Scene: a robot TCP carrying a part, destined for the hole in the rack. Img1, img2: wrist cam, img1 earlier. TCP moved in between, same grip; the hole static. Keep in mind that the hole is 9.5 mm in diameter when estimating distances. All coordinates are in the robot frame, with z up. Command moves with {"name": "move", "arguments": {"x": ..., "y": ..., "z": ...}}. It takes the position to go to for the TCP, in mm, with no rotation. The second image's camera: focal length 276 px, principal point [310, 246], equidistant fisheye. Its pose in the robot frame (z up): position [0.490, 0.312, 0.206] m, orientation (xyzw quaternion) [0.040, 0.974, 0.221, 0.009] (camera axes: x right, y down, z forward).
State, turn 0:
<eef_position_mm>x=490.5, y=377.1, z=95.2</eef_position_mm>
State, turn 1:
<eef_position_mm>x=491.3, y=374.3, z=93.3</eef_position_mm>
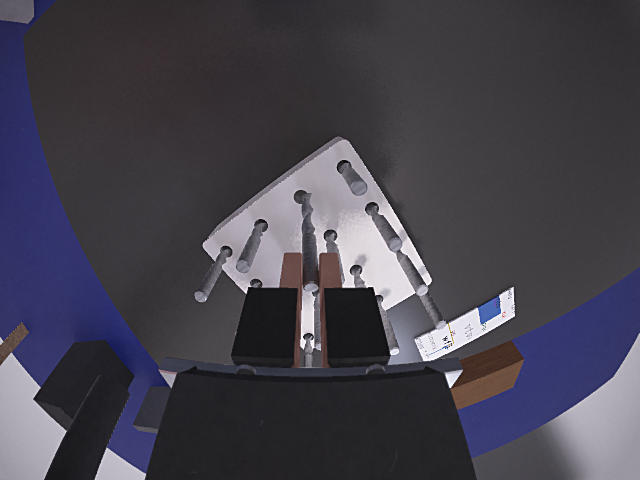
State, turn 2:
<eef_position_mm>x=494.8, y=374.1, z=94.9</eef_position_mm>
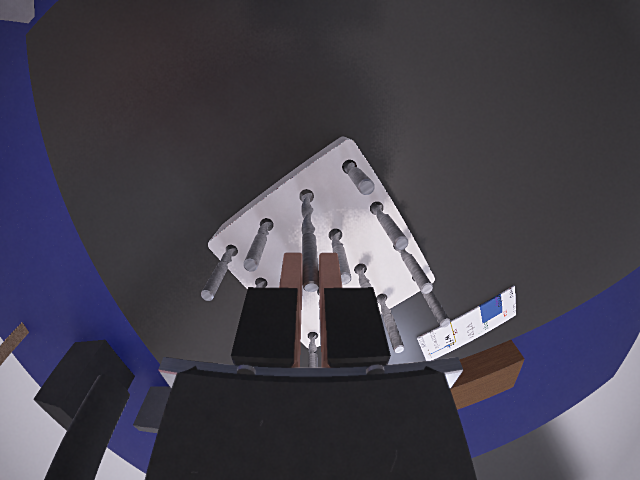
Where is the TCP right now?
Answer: x=494.8, y=374.1, z=94.9
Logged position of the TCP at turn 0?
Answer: x=490.5, y=377.1, z=95.2
